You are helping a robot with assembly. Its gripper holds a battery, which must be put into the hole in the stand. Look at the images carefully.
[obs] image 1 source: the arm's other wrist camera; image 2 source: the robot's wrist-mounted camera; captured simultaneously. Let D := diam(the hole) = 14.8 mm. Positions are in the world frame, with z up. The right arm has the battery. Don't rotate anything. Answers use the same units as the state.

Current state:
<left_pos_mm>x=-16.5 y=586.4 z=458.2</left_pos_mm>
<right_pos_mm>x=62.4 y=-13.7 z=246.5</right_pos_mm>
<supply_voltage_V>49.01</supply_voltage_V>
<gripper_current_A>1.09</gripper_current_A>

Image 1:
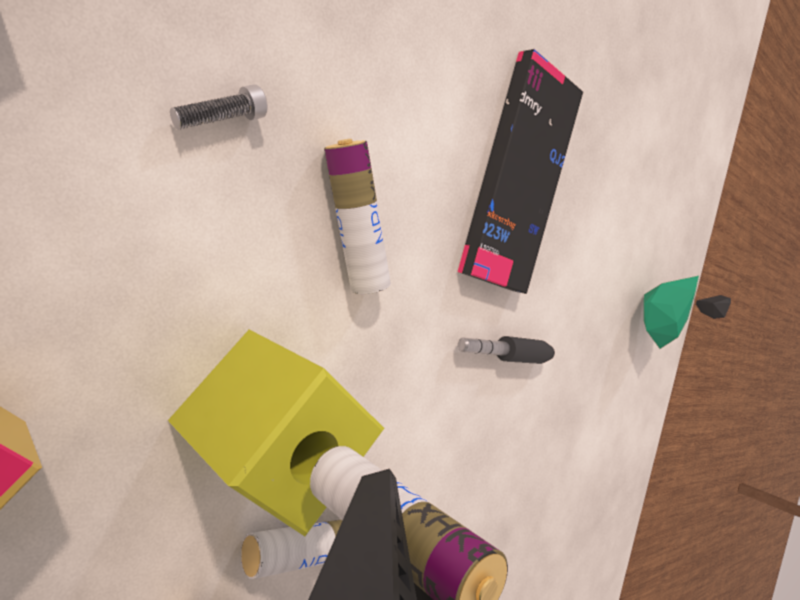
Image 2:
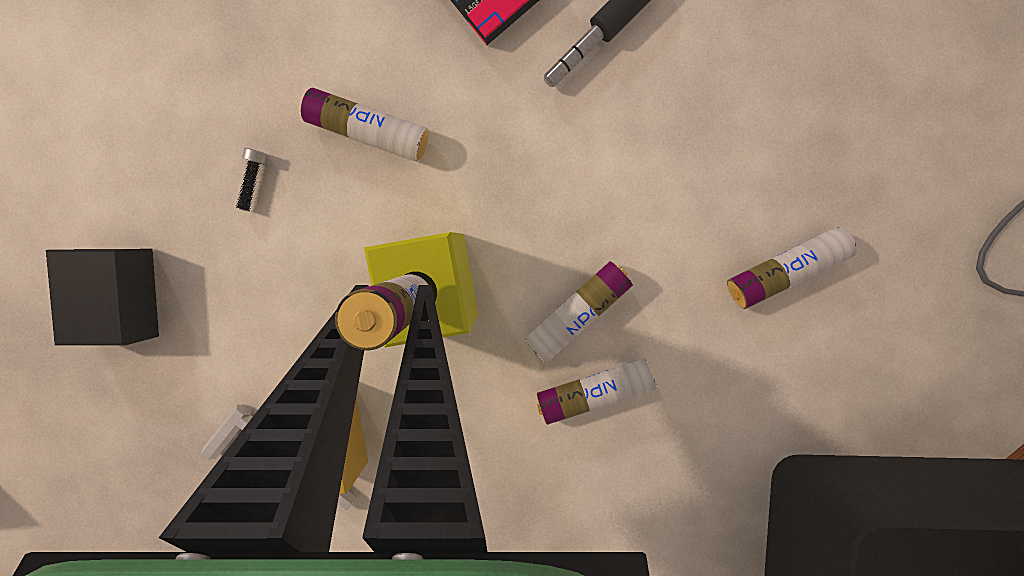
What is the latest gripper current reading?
1.09 A
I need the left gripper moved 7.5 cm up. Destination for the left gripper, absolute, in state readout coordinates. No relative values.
x=-16.5 y=586.4 z=533.2
